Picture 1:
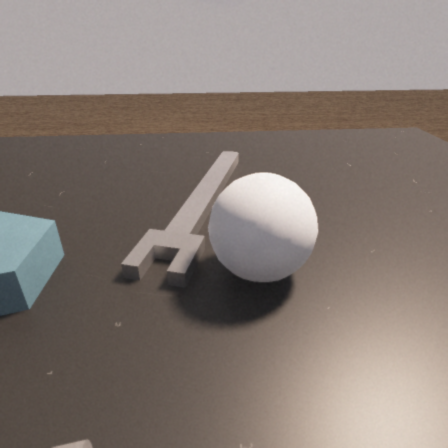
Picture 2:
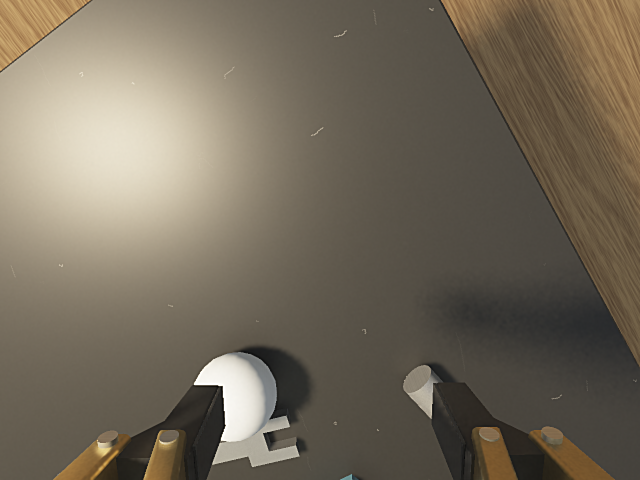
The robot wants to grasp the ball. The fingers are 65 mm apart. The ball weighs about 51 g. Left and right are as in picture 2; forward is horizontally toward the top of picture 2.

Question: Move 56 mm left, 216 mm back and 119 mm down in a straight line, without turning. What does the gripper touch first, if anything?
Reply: Nothing
